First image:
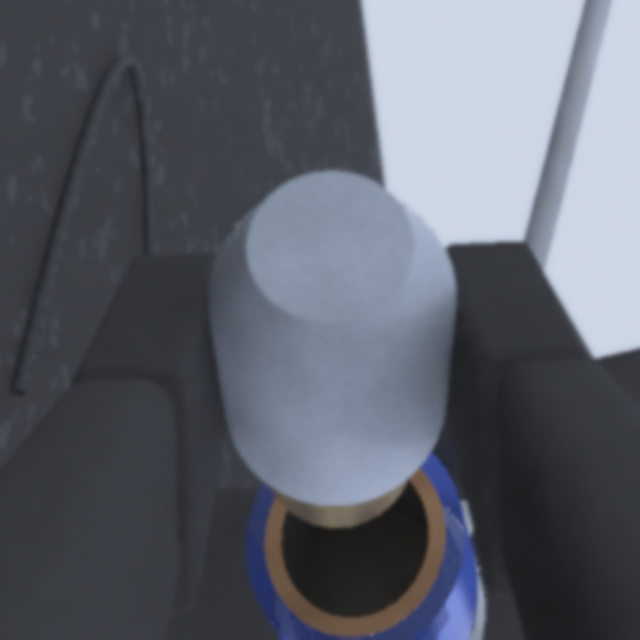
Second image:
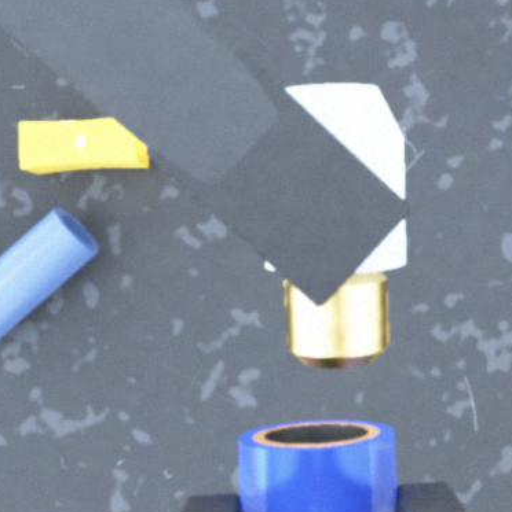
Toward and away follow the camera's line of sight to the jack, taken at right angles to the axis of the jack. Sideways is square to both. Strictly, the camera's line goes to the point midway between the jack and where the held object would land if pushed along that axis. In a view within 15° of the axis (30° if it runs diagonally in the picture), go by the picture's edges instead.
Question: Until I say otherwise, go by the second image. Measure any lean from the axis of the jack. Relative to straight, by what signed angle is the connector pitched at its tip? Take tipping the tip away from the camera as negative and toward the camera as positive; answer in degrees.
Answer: -8°

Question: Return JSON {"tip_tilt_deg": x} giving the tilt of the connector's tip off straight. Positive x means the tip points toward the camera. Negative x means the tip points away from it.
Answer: {"tip_tilt_deg": -8}

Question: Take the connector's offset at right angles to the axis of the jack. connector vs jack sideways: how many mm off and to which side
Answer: 4 mm, right

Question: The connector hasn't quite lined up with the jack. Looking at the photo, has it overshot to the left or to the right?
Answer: It has overshot to the right.

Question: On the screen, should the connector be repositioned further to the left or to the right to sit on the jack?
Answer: It should be repositioned further to the left.
